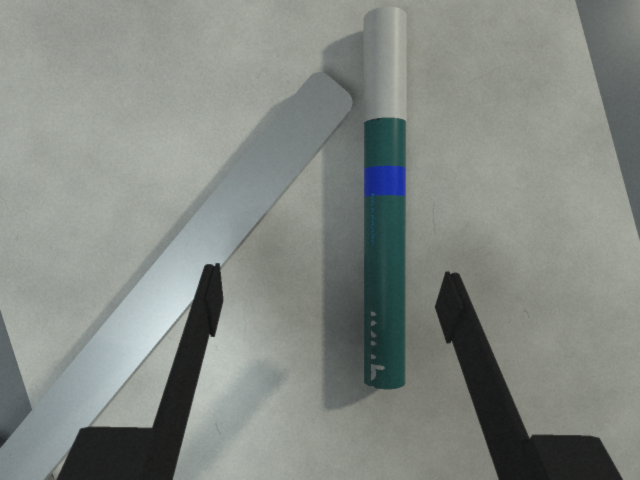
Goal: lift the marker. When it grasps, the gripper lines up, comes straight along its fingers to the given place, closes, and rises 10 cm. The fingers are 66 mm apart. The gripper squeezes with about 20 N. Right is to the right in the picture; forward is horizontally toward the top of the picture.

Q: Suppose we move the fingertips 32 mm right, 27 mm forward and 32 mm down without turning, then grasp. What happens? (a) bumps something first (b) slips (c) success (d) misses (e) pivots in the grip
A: c
